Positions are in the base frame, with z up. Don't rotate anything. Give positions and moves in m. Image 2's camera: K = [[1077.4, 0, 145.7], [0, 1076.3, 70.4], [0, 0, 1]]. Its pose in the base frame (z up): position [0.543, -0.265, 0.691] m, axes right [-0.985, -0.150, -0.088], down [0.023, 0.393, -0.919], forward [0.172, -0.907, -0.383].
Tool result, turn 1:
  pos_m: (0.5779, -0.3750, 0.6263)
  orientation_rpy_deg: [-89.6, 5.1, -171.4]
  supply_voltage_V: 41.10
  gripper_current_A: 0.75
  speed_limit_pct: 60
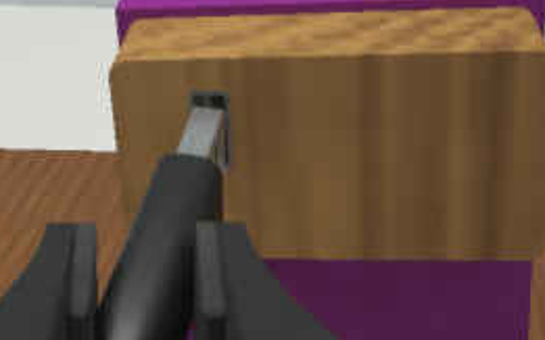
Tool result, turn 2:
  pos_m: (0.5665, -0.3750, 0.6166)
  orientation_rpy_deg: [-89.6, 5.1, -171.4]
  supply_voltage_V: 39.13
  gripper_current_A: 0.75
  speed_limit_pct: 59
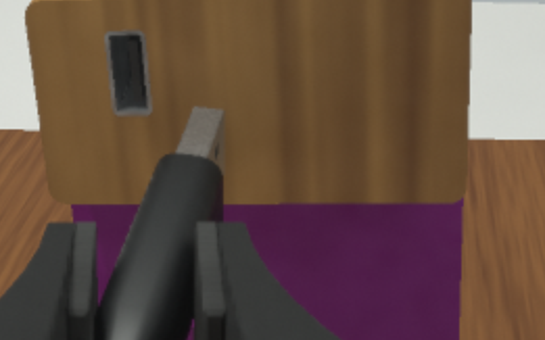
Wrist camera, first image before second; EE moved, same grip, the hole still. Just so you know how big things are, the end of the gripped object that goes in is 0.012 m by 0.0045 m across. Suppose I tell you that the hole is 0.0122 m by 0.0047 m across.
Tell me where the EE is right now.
(0.5665, -0.3750, 0.6166)
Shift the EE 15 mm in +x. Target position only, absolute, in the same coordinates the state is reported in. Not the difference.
(0.5815, -0.3750, 0.6166)
